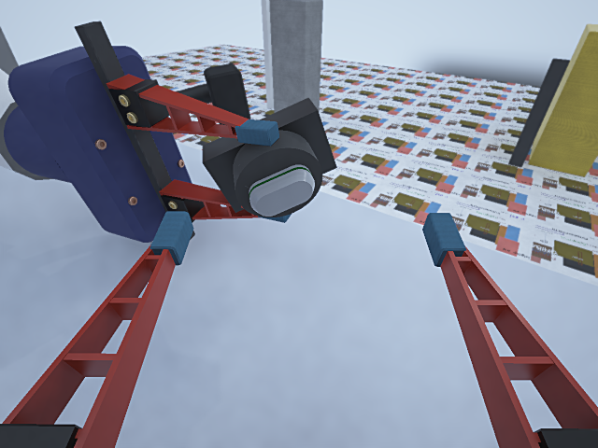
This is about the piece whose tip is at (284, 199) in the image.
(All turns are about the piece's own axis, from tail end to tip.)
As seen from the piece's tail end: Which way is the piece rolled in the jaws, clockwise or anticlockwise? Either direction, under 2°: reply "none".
clockwise
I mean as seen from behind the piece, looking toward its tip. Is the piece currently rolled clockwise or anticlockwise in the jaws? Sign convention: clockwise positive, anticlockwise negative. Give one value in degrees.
14
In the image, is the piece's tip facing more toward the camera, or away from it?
toward
